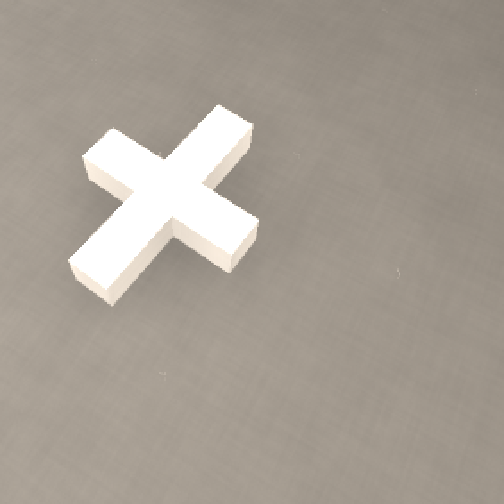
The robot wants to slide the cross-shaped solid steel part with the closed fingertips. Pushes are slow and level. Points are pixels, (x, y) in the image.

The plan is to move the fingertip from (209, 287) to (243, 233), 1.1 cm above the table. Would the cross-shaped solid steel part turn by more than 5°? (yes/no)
yes
